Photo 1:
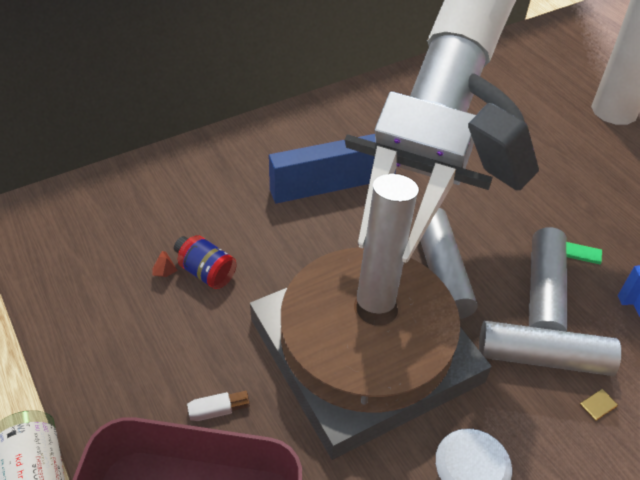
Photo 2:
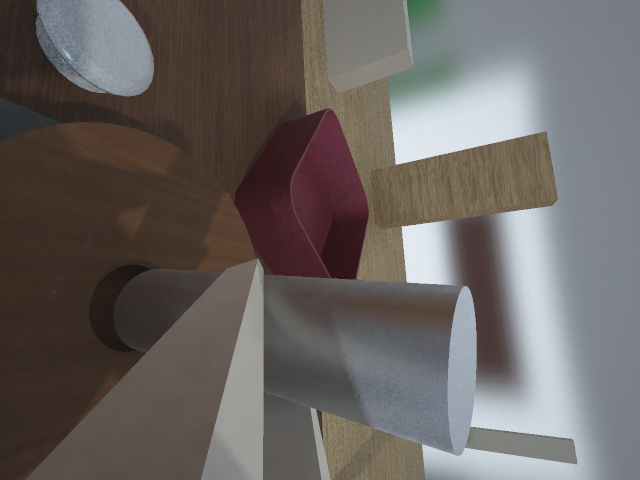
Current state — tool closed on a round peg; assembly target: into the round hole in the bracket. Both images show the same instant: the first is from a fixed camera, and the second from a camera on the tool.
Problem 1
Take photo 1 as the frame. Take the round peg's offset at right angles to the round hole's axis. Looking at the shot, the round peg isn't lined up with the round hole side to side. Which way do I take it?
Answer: Right

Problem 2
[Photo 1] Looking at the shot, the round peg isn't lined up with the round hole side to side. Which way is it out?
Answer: Left

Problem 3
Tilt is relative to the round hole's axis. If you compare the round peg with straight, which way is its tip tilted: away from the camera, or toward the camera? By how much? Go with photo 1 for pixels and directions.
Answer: Toward the camera, 10 degrees

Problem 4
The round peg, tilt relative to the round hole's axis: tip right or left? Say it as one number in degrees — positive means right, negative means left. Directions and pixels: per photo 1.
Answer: -1
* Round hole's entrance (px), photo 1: (377, 307)
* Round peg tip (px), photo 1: (376, 299)
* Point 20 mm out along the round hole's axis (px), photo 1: (379, 292)
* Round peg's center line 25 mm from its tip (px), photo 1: (380, 276)
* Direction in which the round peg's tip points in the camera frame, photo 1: [-0.08, 0.77, 0.63]
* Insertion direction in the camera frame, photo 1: [-0.03, 0.66, 0.75]
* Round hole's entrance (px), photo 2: (136, 307)
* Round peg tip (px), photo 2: (156, 309)
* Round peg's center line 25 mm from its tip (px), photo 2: (197, 316)
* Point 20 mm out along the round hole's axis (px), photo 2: (171, 305)
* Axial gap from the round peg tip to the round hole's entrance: 10.2 mm
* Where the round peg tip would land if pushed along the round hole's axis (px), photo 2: (139, 310)
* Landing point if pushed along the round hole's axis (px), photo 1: (375, 306)

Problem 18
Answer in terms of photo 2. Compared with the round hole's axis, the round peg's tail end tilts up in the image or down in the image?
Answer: Down

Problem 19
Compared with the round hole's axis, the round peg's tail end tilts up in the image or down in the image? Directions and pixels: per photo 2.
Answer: Down
